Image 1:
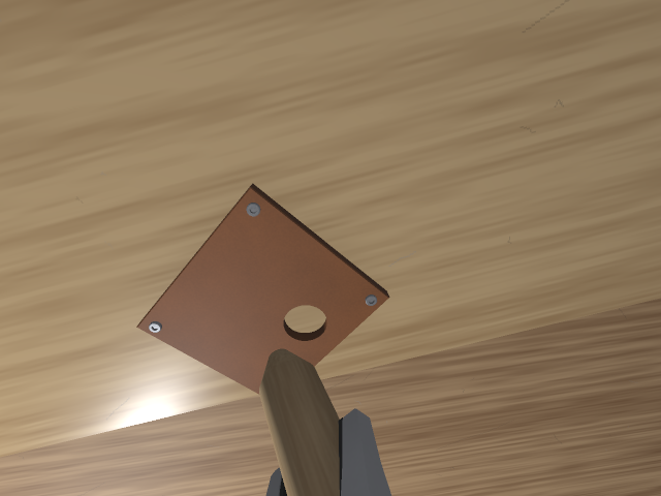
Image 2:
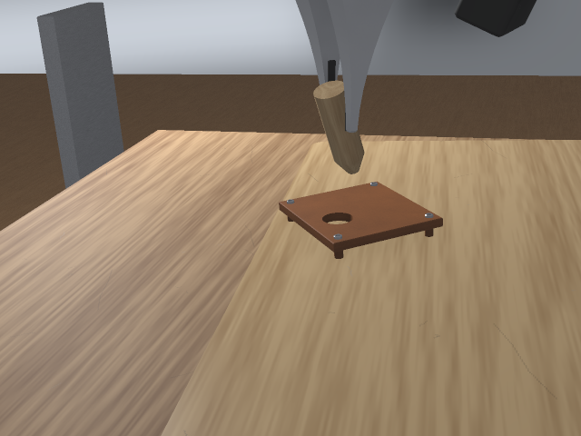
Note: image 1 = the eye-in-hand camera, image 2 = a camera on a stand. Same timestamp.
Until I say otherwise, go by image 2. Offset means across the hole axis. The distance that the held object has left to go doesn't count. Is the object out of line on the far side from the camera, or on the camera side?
On the far side from the camera, 5 mm.

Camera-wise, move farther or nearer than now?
Nearer

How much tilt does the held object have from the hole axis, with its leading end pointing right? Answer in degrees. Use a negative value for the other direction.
12.2

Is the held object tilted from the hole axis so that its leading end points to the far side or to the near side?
far side

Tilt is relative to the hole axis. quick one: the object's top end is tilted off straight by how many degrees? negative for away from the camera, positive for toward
+16.4°

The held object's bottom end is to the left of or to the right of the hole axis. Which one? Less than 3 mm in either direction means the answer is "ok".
right

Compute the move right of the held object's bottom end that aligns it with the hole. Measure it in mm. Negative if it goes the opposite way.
-10
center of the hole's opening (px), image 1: (305, 323)
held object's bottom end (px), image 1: (278, 357)
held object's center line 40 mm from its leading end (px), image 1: (327, 485)
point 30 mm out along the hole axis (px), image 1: (305, 380)
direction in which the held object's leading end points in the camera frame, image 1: [-0.40, -0.46, 0.79]
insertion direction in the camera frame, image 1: [-0.07, -0.41, 0.91]
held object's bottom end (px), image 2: (353, 170)
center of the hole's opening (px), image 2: (337, 218)
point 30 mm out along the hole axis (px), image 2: (335, 168)
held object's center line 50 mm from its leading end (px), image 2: (331, 95)
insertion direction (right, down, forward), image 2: [0.06, 0.93, 0.37]
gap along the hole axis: 27 mm
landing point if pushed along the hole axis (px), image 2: (354, 214)
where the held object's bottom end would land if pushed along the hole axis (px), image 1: (283, 309)
